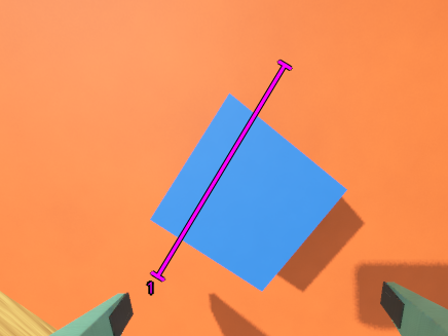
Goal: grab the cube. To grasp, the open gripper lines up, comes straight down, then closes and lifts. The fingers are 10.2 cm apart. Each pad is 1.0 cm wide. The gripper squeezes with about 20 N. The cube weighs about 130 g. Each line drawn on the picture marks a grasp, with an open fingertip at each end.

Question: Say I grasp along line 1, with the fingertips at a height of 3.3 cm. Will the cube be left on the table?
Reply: No.
